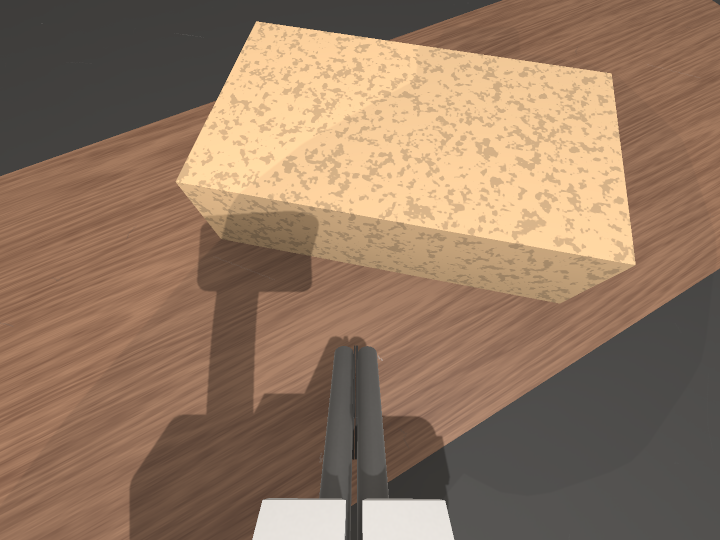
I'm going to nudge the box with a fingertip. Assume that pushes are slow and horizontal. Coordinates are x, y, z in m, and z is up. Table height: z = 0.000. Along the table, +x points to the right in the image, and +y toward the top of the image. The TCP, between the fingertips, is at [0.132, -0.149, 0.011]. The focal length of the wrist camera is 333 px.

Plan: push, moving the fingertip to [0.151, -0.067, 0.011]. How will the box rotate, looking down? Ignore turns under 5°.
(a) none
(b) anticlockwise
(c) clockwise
a
